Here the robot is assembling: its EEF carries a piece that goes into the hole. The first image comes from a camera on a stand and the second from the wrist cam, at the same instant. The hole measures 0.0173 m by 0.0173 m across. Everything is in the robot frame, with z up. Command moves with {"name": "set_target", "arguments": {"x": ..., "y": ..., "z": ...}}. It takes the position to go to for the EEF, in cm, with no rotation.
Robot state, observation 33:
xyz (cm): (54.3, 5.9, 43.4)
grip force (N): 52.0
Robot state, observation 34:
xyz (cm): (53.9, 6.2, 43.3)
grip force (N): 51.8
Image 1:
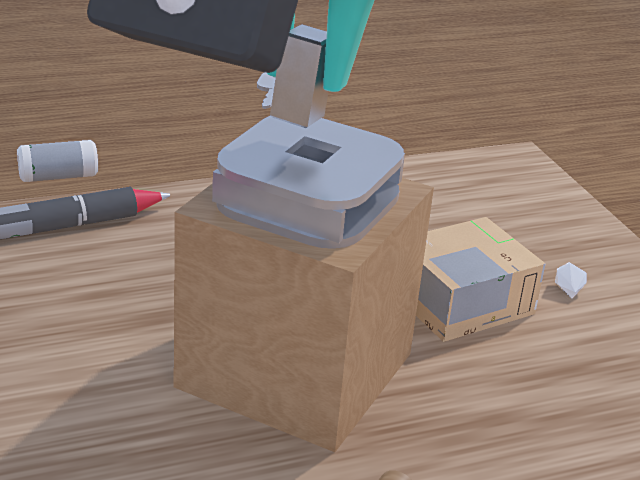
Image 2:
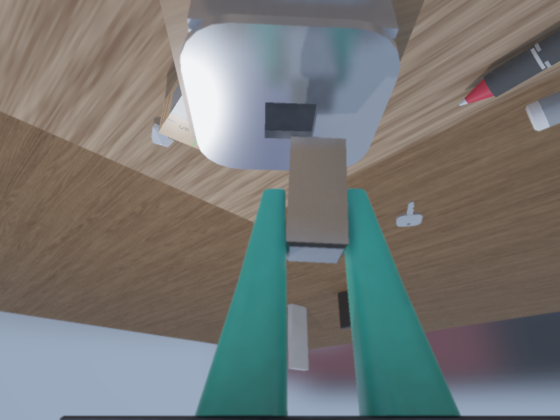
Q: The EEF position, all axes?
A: (53.9, 6.2, 43.3)

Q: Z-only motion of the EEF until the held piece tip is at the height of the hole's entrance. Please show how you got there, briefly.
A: Now at (53.9, 6.2, 43.3)
Move by (0.0, 0.0, -1.2)
x: 53.9 + 0.0 = 53.9
y: 6.2 + 0.0 = 6.2
z: 43.3 - 1.2 = 42.1
Answer: {"name": "set_target", "arguments": {"x": 53.9, "y": 6.2, "z": 42.1}}
